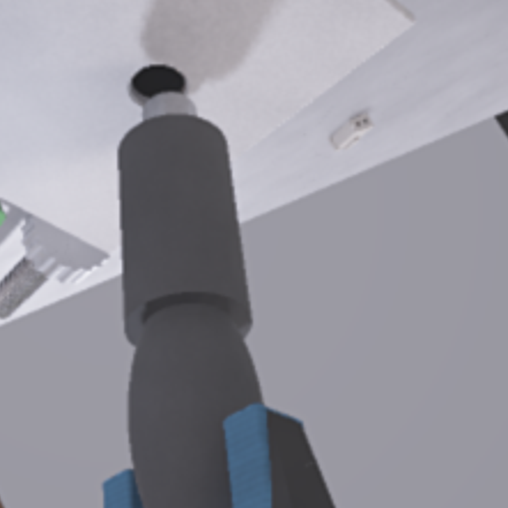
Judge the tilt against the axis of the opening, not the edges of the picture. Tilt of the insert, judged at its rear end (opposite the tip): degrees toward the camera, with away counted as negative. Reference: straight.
-2.7°
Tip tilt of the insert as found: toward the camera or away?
As found, the tip is tilted 2.7° toward the camera.
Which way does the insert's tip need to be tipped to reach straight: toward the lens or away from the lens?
Away from the lens, by 2.7°.
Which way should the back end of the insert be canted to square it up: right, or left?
It should be canted left.
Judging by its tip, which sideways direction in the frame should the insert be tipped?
Right
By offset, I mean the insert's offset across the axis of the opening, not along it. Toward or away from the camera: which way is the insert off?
Away from the camera
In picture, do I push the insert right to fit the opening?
No
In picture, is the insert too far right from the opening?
Yes
